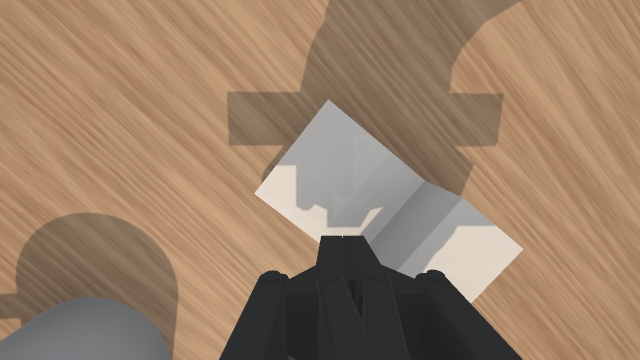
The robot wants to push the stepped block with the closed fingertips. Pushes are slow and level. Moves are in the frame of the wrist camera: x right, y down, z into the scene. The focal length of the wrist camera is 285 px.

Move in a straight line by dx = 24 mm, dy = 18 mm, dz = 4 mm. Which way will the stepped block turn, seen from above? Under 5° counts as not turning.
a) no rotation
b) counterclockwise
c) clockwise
b

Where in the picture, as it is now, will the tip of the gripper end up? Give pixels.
(403, 306)

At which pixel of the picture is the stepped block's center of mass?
(385, 224)
